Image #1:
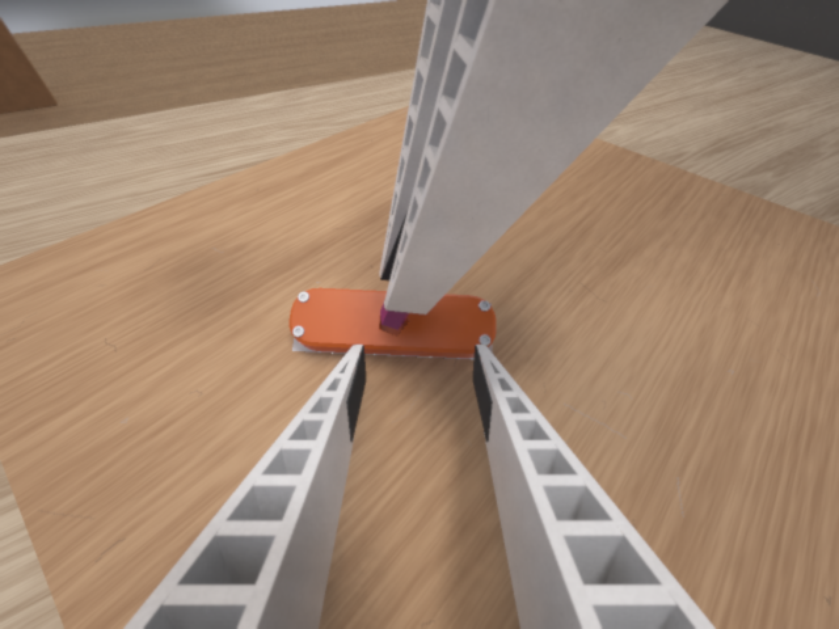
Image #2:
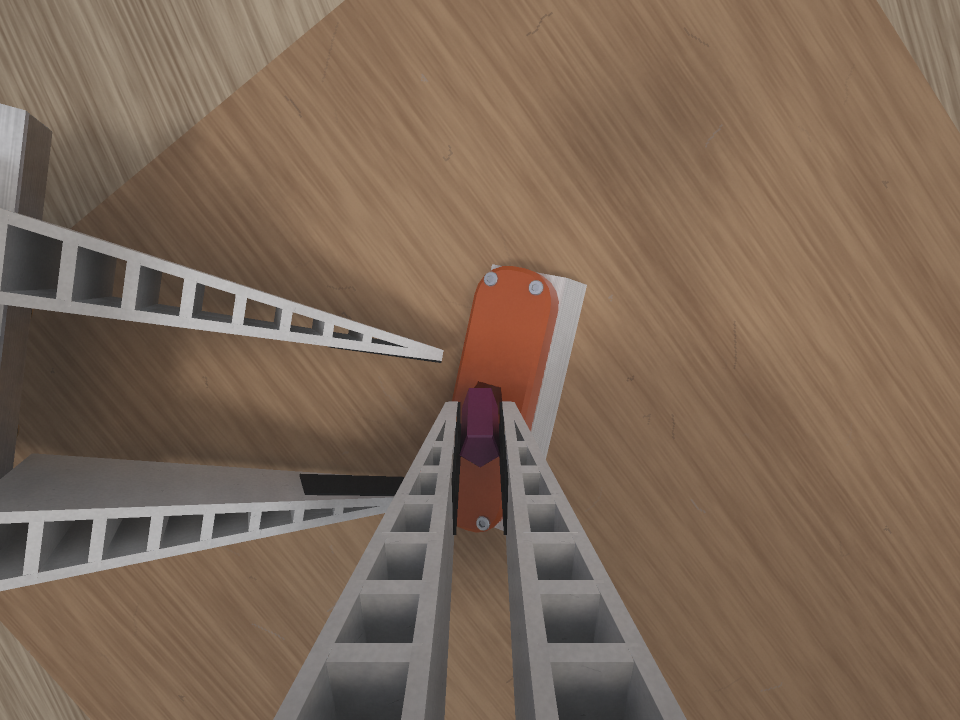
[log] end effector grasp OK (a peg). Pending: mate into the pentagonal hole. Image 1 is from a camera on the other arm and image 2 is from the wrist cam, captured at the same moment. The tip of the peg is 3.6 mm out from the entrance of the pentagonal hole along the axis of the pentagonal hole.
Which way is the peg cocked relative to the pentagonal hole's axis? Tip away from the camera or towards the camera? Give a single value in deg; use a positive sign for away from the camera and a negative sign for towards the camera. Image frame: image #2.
14

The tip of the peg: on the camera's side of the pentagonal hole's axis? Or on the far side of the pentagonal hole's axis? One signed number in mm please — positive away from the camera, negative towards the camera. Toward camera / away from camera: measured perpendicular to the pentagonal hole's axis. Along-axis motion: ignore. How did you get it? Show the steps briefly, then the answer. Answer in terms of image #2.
Image #2: tip at (480, 400), pentagonal hole at (485, 401)
Image #1: tip at (391, 319), pentagonal hole at (392, 320)
Let g be the gap along the axis, d the offset away from image #2's camera, and s the offset downward in image #2
s ≈ -0.7 mm
In image #2 it looks 1.7 mm out along the axis: 0.38 g + 0.93 d = 1.7
In image #1 it looks 0.5 mm out along the axis: 0.29 g - 0.92 d + 0.27 s = 0.5
Solving: g = 3.6 mm, d = 0.4 mm
So: 0.4

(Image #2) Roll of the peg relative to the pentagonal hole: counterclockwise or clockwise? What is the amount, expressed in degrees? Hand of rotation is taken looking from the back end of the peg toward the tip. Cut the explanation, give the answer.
Counterclockwise, 8°
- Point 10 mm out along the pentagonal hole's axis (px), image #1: (391, 313)
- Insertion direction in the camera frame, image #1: [-0.02, 0.30, 0.95]
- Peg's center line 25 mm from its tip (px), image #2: (480, 445)
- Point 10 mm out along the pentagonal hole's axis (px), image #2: (473, 404)
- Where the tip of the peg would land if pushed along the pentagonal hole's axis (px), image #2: (484, 399)
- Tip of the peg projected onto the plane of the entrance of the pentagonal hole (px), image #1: (391, 322)
